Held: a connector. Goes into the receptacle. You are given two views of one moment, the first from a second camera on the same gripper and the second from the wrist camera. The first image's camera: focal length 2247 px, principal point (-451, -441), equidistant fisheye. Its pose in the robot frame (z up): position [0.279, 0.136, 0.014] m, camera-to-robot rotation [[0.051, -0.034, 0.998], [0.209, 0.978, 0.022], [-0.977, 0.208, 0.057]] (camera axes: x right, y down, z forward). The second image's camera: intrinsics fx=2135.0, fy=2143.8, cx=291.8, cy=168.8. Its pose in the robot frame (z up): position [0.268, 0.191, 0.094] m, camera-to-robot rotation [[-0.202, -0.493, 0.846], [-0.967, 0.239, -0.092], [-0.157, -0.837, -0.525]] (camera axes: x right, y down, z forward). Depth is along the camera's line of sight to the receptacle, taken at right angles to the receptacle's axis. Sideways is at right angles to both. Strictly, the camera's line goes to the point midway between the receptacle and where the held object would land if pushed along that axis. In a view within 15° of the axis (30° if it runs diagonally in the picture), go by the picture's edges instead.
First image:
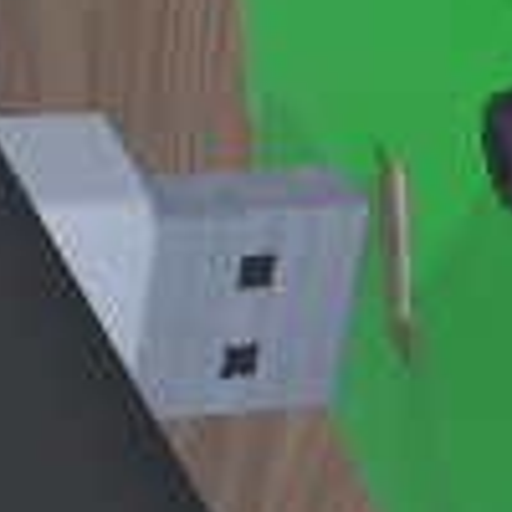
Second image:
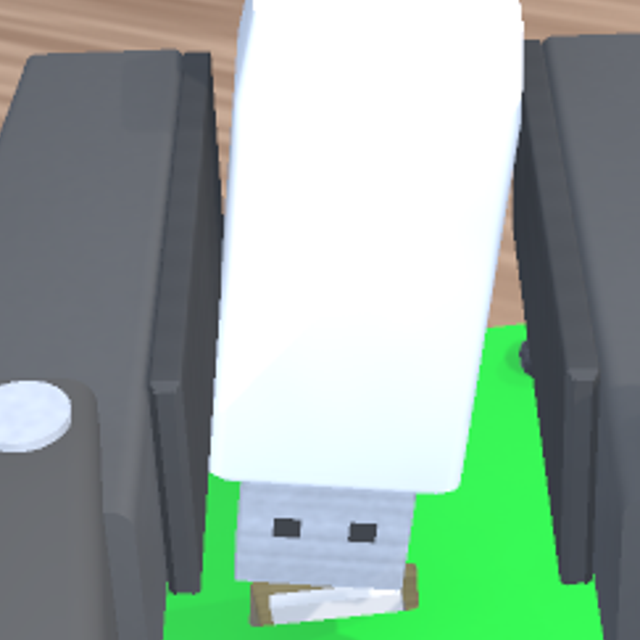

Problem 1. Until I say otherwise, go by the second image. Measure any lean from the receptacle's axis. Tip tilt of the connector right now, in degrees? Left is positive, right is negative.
+13°

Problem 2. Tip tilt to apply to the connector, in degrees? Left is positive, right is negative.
-13°

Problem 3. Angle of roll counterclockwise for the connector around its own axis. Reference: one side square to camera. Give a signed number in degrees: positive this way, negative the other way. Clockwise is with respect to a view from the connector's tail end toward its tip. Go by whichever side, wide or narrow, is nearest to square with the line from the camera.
5

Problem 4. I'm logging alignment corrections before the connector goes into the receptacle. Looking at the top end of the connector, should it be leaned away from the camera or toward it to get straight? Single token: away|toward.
away

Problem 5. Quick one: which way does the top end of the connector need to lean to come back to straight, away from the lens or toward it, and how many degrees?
Away from the lens, 5°

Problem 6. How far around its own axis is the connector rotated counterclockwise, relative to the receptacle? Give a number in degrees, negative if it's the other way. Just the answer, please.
0

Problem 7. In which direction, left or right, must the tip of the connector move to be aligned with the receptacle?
Right

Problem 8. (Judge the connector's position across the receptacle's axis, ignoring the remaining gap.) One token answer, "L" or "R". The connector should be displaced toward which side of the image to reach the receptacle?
R
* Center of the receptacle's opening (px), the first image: (394, 257)
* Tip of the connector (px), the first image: (338, 284)
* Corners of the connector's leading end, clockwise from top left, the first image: (341, 160), (374, 203), (333, 405), (304, 358)
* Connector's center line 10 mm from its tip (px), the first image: (152, 299)
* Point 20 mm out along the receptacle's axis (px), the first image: (12, 352)
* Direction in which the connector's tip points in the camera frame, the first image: [1.00, 0.01, 0.05]
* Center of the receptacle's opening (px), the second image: (333, 594)
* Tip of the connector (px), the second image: (317, 564)
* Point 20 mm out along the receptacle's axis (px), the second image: (290, 377)
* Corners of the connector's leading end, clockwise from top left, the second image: (235, 536), (399, 547), (401, 593), (233, 582)
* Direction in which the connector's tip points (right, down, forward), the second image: [-0.08, 0.81, 0.58]
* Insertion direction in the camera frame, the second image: [0.16, 0.84, 0.52]
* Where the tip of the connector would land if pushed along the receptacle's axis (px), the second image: (324, 596)
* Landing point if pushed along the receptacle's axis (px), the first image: (395, 268)

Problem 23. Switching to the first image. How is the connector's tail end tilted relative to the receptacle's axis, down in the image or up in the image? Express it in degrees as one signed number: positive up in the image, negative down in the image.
9

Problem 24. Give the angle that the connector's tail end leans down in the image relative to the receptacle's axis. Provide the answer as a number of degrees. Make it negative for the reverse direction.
-9

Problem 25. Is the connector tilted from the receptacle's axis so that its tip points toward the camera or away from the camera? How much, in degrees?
Away, 11 deg
